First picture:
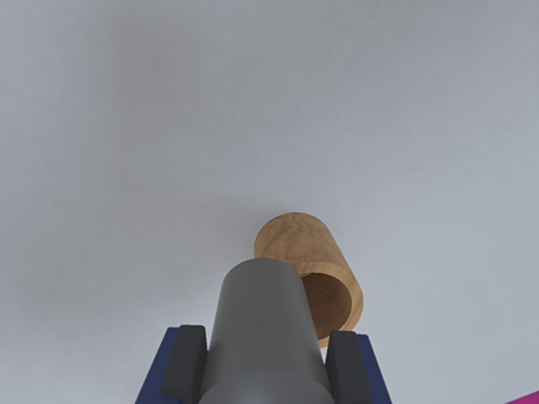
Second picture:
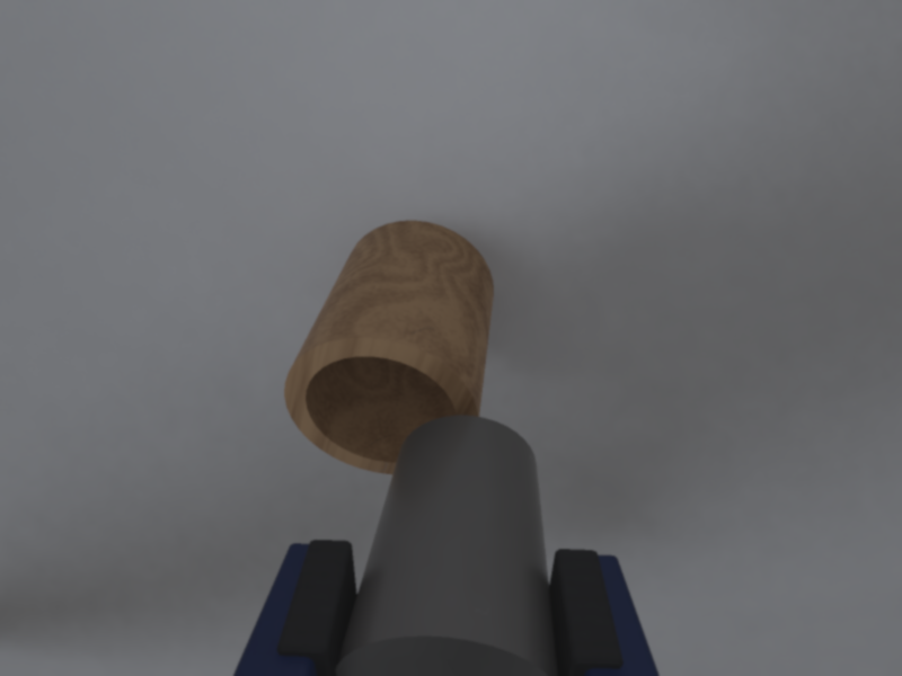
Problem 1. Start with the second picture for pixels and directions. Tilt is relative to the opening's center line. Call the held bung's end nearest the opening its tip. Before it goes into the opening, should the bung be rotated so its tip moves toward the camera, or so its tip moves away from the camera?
It should be rotated so its tip moves toward the camera.
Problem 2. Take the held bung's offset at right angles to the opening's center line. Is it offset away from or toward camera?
Away
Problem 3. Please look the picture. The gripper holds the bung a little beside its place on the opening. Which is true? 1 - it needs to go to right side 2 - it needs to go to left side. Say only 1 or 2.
2
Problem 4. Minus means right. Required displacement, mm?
19.5 mm
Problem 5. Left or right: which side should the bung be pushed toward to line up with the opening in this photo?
left
